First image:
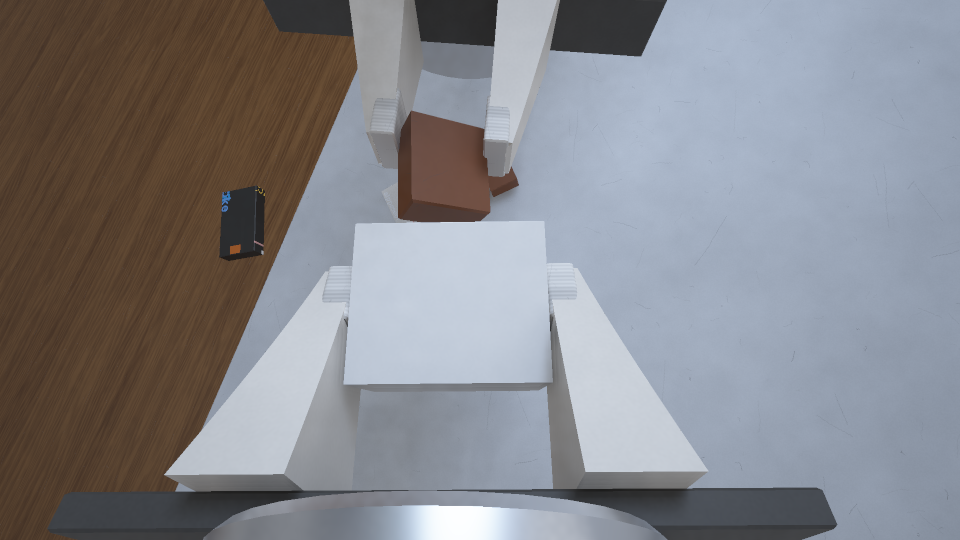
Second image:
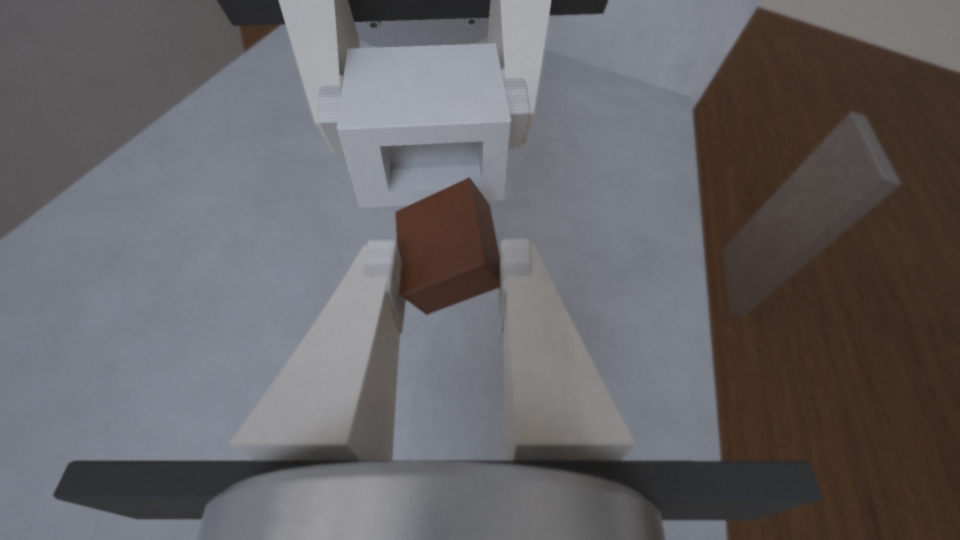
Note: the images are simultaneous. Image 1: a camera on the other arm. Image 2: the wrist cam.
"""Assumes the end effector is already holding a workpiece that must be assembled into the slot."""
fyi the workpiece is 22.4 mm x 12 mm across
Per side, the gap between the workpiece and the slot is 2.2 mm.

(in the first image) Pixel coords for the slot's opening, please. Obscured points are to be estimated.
(448, 244)

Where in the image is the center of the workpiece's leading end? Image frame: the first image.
(444, 217)

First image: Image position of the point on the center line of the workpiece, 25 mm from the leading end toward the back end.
(441, 137)

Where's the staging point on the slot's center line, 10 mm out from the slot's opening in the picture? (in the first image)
(449, 208)

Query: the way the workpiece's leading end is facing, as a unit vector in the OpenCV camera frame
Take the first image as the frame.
[0.05, 0.95, -0.30]

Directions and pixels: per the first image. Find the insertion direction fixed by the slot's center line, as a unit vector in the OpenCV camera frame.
[0.01, 0.96, -0.29]

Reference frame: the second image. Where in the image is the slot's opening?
(433, 167)

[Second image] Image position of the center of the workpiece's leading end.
(442, 206)

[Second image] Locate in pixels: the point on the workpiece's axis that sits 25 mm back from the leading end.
(452, 283)

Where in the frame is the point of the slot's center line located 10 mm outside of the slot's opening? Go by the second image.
(435, 194)

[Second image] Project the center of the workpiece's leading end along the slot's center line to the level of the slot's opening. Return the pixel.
(441, 180)

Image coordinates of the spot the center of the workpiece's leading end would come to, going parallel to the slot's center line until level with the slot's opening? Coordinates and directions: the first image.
(443, 250)

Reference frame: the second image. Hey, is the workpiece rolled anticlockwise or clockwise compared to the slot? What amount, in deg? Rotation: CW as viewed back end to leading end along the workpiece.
anticlockwise, 27°

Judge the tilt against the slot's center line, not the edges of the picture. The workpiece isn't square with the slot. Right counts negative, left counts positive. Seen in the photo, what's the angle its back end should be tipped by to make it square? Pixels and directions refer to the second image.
3°

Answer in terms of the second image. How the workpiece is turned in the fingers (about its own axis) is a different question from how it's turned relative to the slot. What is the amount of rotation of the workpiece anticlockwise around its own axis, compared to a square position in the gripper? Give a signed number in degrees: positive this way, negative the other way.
+26

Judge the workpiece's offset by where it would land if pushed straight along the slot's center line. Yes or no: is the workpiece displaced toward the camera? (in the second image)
No

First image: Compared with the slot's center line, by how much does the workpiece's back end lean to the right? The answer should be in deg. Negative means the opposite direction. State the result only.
-2

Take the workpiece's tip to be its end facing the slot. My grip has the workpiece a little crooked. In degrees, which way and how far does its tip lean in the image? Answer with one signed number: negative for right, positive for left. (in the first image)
-2°
